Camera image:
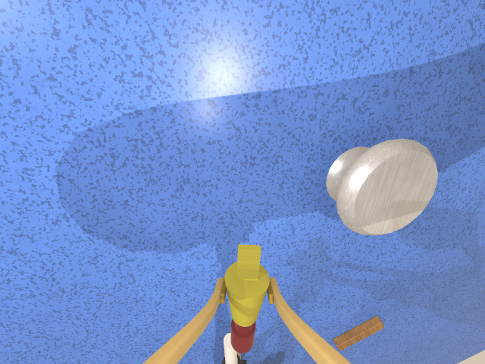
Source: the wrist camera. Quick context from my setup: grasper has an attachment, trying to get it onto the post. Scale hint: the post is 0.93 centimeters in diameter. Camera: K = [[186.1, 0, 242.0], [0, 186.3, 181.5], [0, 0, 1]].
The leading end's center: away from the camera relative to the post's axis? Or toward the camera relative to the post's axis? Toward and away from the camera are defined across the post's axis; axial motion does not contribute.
toward

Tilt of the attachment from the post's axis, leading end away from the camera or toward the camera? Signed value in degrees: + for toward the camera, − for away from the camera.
1

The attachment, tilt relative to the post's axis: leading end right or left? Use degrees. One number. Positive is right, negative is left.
-4

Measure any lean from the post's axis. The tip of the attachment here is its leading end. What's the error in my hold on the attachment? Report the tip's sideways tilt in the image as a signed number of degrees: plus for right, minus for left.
-4°

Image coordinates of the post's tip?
[230, 340]

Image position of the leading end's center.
[242, 339]

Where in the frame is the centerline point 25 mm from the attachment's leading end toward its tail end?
[244, 315]

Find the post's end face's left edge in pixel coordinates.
[223, 340]

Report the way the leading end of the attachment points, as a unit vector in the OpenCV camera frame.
[-0.05, 0.93, 0.37]

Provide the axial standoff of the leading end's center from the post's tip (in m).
0.0028

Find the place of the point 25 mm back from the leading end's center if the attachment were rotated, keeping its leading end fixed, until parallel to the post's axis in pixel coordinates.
[241, 316]

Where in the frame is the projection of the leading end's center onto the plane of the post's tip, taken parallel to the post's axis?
[242, 341]
